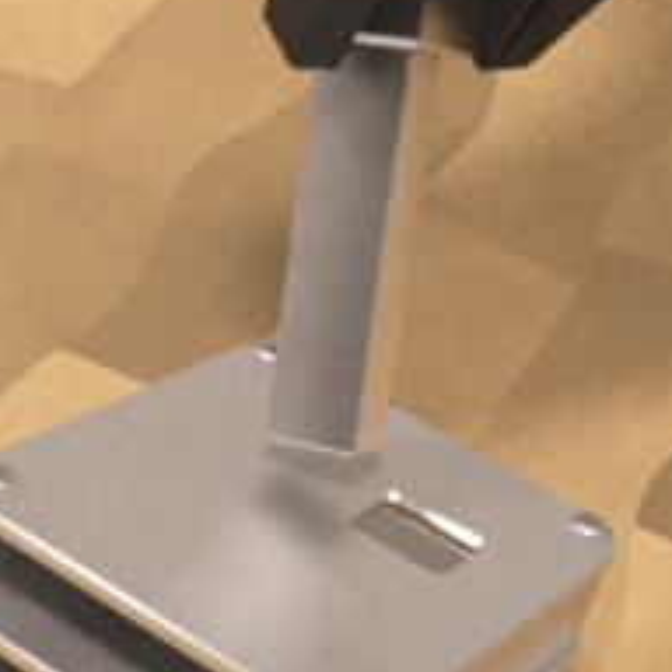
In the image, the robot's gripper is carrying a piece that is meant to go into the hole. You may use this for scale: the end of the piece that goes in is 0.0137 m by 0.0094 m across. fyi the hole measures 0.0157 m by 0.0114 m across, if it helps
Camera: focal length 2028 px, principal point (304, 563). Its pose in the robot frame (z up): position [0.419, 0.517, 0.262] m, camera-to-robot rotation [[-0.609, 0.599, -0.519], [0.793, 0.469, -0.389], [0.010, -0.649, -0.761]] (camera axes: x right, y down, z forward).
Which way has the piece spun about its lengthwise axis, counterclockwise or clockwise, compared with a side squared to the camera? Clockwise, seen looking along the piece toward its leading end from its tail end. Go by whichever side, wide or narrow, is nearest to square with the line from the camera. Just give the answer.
clockwise
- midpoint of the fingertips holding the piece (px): (395, 50)
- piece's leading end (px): (323, 446)
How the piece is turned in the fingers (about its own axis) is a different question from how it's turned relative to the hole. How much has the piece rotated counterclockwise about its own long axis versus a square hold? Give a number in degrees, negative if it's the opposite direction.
+29
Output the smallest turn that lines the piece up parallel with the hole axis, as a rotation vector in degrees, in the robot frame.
[-14, 15, -5]
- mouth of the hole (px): (414, 531)
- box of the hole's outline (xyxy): [344, 492, 483, 573]
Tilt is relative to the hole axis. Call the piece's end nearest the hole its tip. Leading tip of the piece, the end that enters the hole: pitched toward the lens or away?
Toward the lens
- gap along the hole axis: 5 mm
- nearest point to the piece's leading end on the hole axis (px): (424, 498)
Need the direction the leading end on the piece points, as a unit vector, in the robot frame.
[0.55, 0.26, -0.79]
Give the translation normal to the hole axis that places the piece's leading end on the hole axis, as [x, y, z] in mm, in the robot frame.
[-0.9, 16.2, -0.3]
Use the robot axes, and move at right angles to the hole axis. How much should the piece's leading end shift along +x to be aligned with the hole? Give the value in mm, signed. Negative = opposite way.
-1
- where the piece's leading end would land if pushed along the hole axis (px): (314, 479)
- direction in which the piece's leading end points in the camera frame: [-0.14, 0.97, 0.21]
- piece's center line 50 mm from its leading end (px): (376, 71)
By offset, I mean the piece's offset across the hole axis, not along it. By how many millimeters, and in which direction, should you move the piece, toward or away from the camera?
6 mm toward the camera
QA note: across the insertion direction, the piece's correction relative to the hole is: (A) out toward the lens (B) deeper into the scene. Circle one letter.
A
